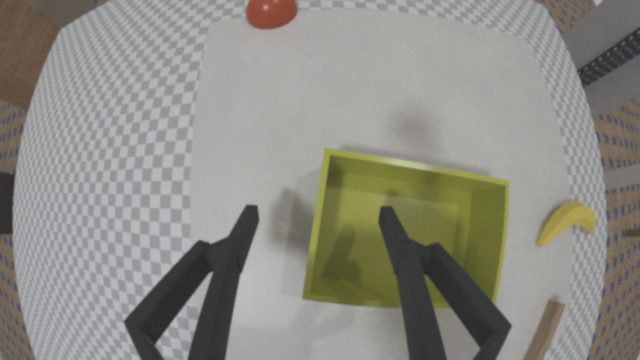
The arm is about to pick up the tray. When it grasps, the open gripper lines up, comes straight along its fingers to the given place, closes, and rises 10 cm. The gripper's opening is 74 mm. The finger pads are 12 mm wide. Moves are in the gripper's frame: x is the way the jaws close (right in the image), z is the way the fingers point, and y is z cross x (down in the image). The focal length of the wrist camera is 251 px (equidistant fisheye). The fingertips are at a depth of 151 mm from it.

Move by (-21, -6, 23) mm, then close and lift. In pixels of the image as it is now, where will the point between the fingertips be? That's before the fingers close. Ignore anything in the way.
(288, 187)

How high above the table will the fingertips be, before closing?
31 mm

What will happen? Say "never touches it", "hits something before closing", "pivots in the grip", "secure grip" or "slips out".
secure grip

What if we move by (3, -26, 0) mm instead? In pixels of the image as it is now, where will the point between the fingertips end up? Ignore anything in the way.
(323, 175)

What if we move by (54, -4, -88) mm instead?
(465, 333)
